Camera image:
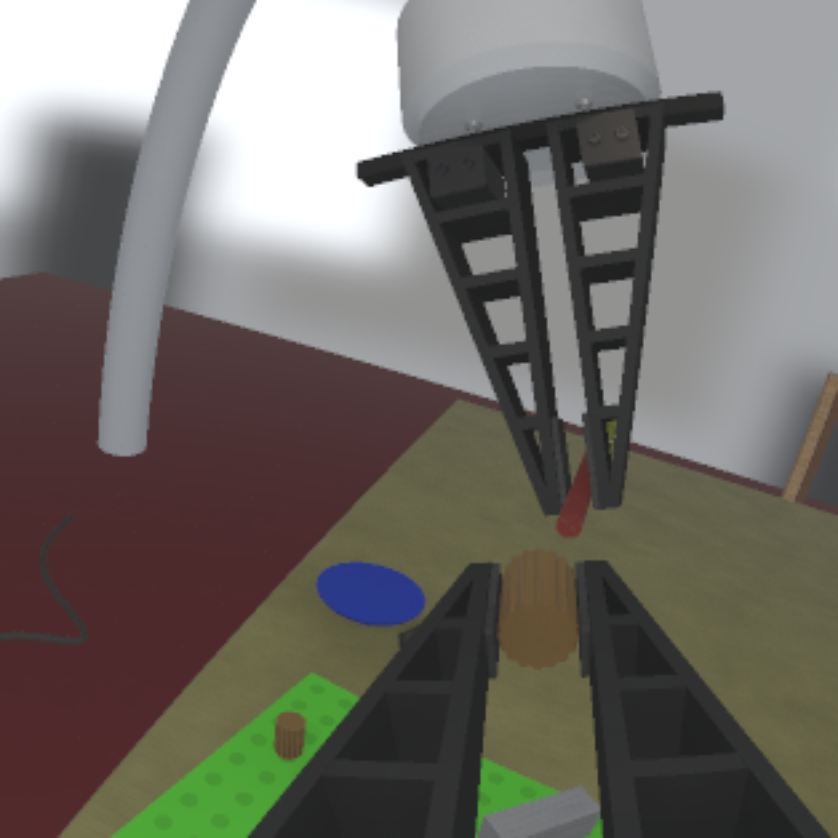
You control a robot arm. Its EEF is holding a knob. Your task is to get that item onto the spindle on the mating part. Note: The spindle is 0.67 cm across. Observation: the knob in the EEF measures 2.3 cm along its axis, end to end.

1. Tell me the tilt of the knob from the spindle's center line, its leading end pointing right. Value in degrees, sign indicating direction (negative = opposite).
-10
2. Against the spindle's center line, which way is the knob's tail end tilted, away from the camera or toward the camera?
Toward
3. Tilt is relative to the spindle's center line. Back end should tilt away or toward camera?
away
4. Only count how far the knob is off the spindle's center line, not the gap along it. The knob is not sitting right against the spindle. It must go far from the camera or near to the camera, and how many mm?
Near to the camera, by 4 mm.
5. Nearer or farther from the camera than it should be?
farther
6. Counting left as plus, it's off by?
2 mm
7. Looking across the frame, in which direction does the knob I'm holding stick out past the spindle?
To the left.
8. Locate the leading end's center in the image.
(538, 580)
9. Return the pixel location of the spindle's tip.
(568, 526)
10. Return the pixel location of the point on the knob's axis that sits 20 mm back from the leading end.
(538, 628)
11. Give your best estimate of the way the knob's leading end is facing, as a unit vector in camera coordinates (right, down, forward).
[-0.01, -0.36, 0.93]
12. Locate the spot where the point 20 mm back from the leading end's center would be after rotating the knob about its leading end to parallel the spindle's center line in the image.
(519, 627)
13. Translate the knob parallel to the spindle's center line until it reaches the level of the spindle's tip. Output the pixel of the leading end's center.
(556, 536)
